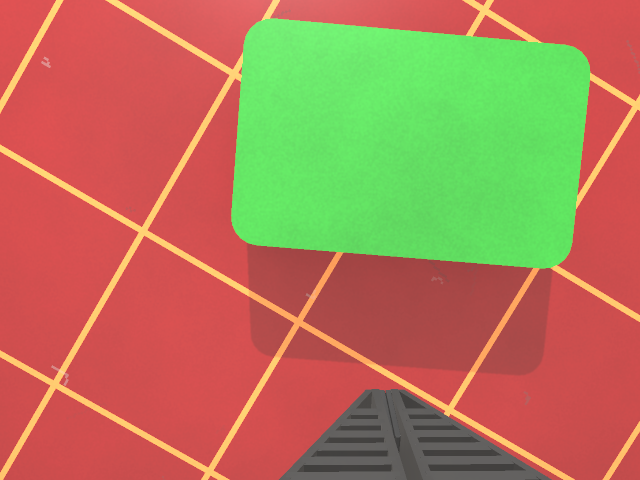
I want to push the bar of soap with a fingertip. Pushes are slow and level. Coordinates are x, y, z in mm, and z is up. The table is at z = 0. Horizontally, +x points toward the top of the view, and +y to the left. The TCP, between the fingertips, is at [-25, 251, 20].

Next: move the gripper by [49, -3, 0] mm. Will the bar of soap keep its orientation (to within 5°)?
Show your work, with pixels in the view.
The push goes from [383, 405] to [398, 212].
In the view, it goes mostly up.
The center of mass is at [400, 152]. Projected to the push's height, it's at [406, 148].
The push's line passes through the center of mass.
Pushing up, through the center of mass, slides it with almost no turn.
Answer: Yes
